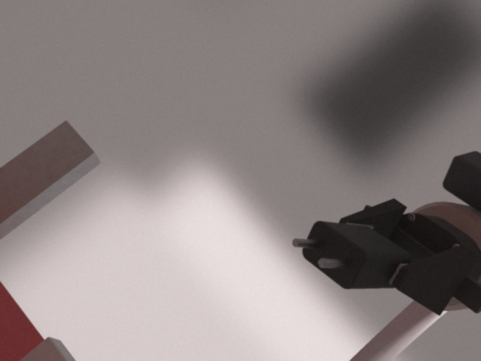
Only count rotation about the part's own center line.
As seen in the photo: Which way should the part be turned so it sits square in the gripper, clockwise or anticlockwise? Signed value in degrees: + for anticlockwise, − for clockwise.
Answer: -4
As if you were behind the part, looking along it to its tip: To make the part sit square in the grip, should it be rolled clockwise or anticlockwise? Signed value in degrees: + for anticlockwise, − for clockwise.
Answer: 4
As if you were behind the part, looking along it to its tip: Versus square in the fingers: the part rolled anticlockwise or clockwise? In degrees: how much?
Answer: clockwise, 4°
